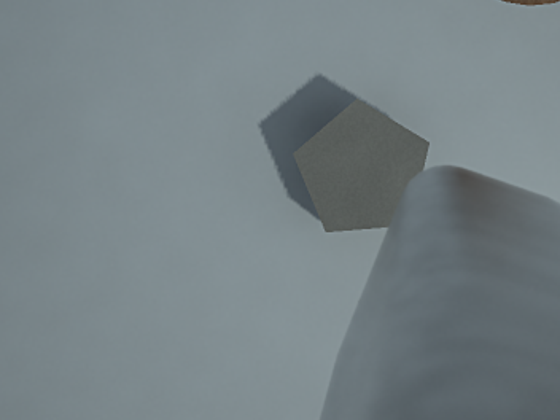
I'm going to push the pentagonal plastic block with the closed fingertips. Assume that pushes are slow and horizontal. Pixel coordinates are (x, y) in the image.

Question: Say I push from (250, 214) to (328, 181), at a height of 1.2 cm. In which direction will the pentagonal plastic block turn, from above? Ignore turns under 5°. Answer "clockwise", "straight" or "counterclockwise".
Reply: straight
